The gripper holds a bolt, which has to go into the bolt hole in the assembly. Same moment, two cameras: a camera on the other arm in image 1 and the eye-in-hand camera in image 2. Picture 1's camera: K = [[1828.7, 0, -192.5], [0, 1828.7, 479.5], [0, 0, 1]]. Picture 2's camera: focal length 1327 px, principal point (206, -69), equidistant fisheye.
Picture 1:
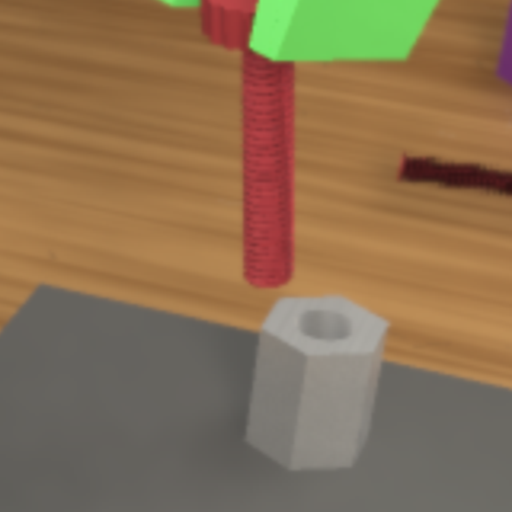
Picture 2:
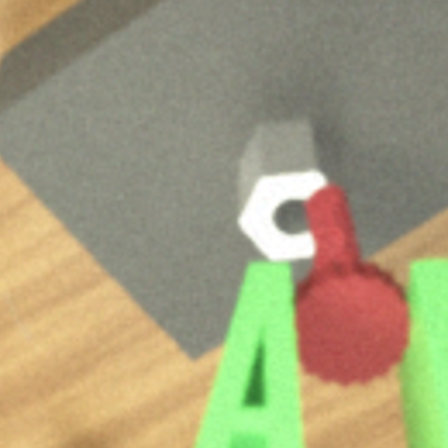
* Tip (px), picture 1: (268, 275)
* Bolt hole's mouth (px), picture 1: (324, 324)
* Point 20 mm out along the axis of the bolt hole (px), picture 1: (354, 144)
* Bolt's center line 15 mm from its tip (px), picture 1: (268, 145)
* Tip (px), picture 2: (326, 202)
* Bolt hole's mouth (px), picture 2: (294, 216)
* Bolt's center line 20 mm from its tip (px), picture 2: (340, 278)
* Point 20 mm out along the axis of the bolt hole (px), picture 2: (304, 315)
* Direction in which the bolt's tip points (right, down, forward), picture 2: [0.01, -0.19, 0.98]
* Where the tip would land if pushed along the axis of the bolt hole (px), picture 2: (323, 178)
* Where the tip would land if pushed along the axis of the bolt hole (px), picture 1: (262, 323)
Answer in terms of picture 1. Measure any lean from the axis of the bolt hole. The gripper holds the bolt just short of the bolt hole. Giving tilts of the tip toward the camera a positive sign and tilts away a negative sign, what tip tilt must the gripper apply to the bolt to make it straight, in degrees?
+6°
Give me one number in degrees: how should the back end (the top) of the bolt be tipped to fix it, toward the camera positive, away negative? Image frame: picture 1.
-6°
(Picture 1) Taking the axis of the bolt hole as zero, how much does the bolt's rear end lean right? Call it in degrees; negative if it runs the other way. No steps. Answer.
-6
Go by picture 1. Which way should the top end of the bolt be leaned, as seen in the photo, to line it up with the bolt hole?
Right
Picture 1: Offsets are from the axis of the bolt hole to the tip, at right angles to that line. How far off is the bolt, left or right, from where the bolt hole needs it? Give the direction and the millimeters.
6.2 mm left
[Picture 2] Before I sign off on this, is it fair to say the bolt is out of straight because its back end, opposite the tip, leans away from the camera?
No
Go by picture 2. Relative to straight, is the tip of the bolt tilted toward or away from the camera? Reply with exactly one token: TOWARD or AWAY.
AWAY
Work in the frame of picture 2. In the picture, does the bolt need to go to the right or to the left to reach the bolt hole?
It needs to go to the left.
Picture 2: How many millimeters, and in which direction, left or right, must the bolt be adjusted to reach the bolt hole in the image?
3.9 mm, left
